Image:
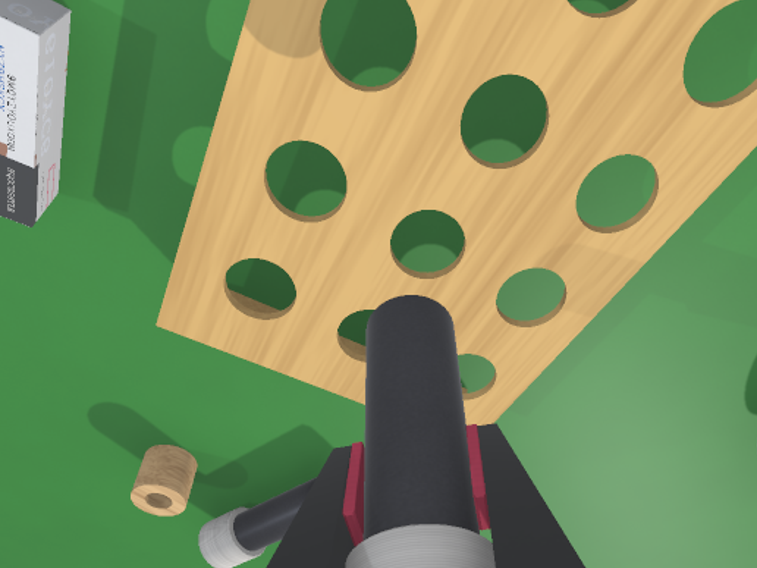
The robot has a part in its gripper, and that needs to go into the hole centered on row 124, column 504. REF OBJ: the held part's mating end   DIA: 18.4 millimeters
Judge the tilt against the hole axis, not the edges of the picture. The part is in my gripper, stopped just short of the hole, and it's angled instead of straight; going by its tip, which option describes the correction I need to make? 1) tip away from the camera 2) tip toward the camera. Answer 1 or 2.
1

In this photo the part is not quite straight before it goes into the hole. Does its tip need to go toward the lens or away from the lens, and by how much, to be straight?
Away from the lens, 2°

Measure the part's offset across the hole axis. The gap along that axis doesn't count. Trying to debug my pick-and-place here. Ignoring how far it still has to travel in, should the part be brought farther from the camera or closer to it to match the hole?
Closer

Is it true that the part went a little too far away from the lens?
Yes

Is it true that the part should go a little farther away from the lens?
No

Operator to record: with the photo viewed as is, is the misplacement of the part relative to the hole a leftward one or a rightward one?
Leftward

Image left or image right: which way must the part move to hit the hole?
Image right
